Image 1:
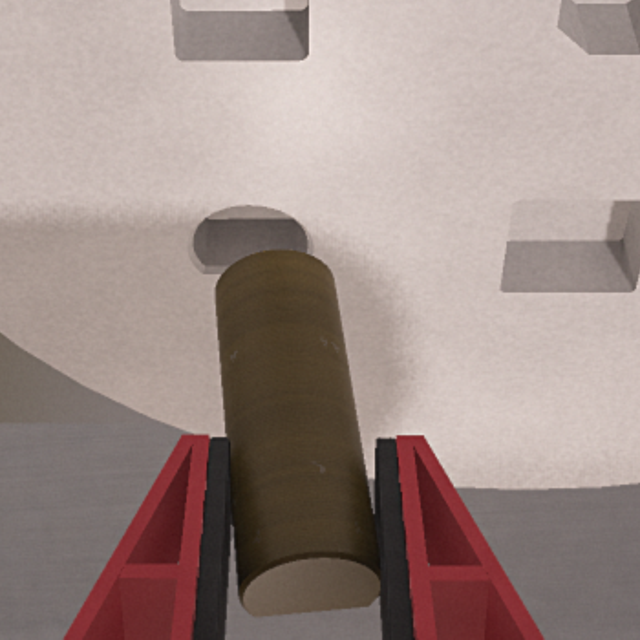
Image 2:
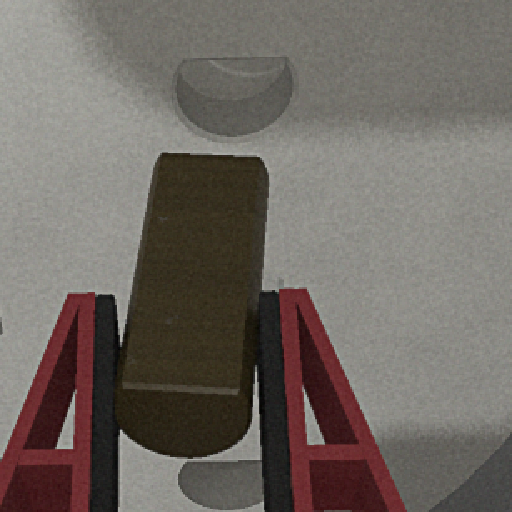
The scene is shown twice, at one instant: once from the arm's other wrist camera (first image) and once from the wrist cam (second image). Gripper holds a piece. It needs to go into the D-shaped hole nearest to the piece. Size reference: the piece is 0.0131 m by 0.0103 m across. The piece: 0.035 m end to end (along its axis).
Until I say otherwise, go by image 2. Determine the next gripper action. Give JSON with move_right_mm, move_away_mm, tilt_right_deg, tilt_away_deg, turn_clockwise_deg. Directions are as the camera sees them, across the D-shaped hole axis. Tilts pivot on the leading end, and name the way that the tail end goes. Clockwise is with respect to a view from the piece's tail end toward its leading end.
{"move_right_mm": 3.3, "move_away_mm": -4.7, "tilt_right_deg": 6, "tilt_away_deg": 0, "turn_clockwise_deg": 0}
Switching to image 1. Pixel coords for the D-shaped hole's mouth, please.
(250, 248)
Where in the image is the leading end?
(274, 287)
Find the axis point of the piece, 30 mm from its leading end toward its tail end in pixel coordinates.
(305, 540)
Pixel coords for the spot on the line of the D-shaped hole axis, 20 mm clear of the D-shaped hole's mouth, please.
(245, 393)
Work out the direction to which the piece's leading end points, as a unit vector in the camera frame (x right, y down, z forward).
[-0.08, -0.66, 0.74]
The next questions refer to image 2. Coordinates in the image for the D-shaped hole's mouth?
(234, 91)
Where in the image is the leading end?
(210, 179)
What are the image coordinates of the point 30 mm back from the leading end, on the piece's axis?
(186, 374)
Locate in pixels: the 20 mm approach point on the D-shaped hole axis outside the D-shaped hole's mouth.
(242, 201)
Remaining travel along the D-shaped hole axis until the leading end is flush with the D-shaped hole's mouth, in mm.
10 mm
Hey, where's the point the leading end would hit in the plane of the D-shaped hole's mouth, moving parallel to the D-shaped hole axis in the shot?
(208, 127)
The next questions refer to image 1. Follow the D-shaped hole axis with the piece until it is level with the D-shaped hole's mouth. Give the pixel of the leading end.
(275, 219)
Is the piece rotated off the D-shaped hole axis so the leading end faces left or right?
Left
